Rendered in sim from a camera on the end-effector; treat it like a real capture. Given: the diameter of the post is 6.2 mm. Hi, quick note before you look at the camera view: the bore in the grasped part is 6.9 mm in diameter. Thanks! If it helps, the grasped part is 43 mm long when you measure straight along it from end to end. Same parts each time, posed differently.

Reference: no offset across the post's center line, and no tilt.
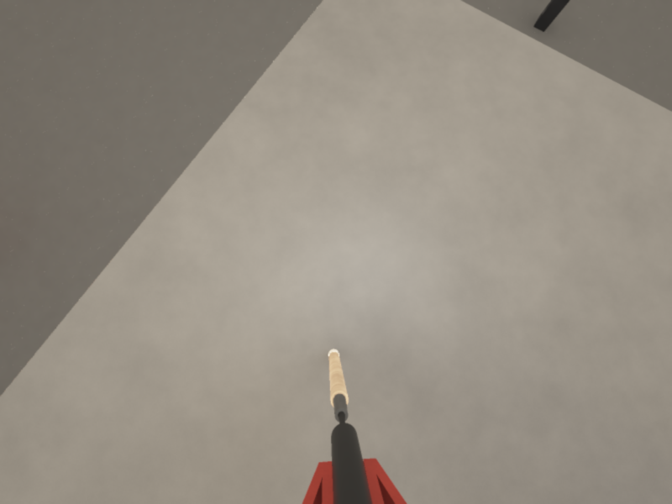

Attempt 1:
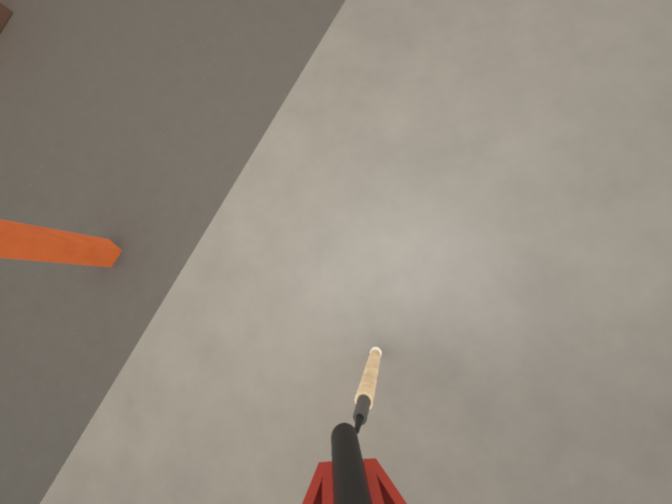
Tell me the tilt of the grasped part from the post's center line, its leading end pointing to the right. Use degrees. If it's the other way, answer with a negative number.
-13.9

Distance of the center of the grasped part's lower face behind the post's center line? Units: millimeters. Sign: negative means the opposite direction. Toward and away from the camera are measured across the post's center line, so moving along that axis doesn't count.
1.8

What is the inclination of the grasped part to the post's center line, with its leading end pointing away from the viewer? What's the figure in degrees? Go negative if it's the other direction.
5.8
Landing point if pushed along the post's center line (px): (345, 431)
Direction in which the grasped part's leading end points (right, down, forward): [-0.03, 0.17, 0.99]

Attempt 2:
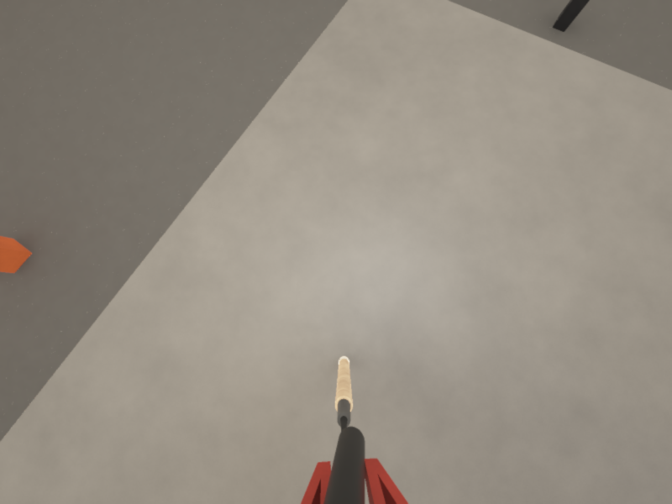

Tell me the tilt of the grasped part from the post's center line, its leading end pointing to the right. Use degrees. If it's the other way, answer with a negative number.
4.6

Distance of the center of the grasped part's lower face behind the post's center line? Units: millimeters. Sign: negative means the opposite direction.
0.2

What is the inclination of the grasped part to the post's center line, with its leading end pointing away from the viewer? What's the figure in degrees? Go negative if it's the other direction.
4.1
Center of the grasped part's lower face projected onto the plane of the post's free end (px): (351, 432)
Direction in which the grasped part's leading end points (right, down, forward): [0.12, 0.27, 0.95]

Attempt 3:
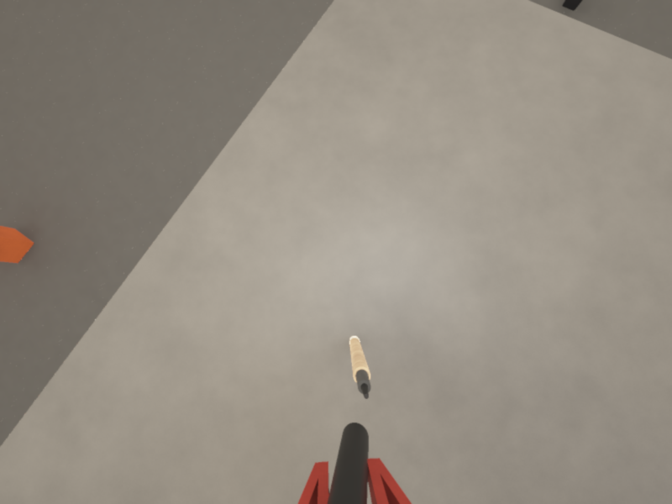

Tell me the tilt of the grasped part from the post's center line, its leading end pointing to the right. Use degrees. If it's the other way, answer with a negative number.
6.5

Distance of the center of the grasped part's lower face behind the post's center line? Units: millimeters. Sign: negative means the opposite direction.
9.7
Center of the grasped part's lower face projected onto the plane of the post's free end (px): (354, 425)
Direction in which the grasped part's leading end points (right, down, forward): [0.15, 0.16, 0.97]

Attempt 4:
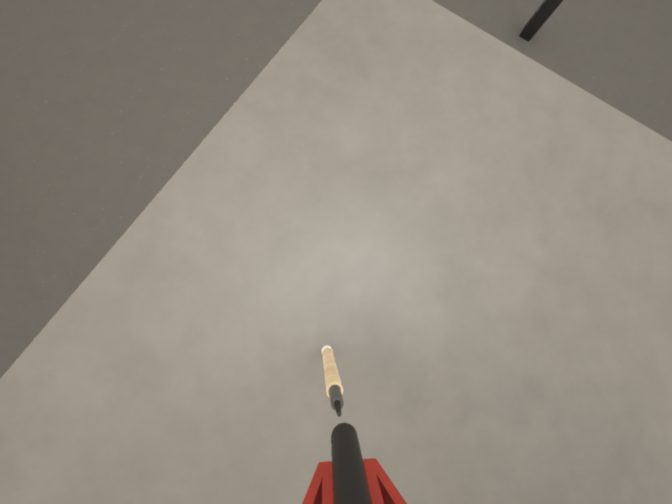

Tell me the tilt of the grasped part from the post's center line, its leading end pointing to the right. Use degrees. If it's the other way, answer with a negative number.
2.3

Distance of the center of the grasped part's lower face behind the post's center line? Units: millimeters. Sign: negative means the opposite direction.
2.0
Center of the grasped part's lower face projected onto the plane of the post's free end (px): (340, 419)
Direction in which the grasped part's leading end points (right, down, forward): [-0.03, 0.17, 0.99]

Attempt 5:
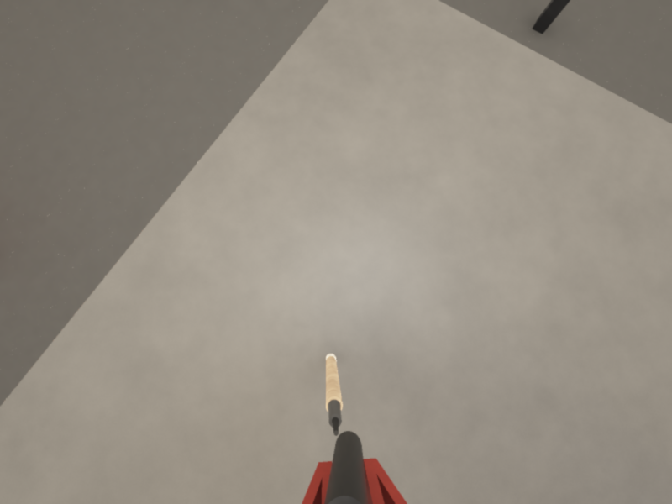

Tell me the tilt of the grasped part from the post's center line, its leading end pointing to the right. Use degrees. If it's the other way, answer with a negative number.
4.2

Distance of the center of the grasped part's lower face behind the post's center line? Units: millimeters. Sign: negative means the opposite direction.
-1.2

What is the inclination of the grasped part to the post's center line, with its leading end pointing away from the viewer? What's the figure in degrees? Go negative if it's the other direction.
13.6
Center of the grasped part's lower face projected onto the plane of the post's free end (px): (345, 428)
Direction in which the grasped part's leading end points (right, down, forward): [0.07, 0.39, 0.92]

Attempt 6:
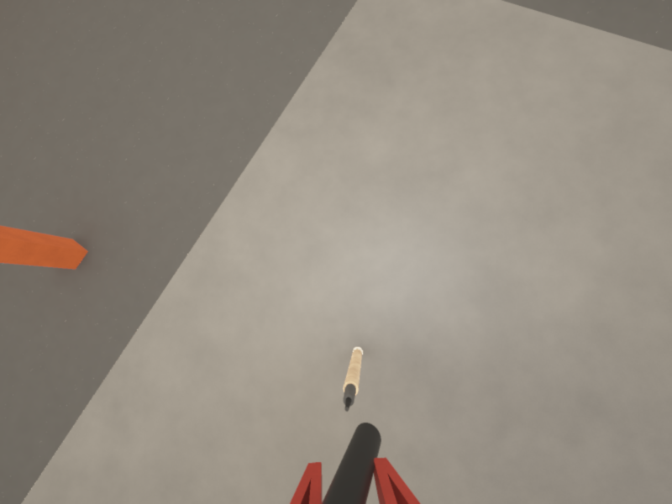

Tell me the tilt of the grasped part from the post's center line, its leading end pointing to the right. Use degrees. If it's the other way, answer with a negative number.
11.0

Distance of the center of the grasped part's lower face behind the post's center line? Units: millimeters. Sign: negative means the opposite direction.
-4.7

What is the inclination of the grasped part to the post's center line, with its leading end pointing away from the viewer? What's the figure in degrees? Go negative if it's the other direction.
-1.8
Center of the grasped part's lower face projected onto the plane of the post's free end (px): (368, 402)
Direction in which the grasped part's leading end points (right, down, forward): [0.33, 0.15, 0.93]

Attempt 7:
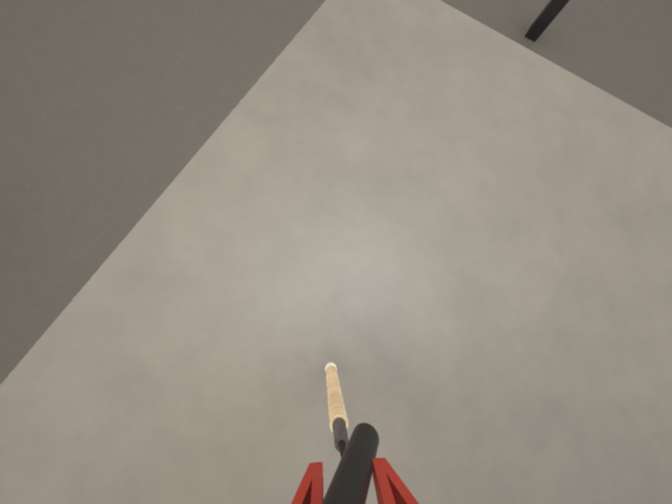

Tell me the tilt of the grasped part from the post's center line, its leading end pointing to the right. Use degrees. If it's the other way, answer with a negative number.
20.5

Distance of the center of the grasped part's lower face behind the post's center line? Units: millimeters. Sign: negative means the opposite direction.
-6.2
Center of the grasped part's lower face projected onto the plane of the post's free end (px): (364, 433)
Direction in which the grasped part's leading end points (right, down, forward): [0.30, 0.16, 0.94]
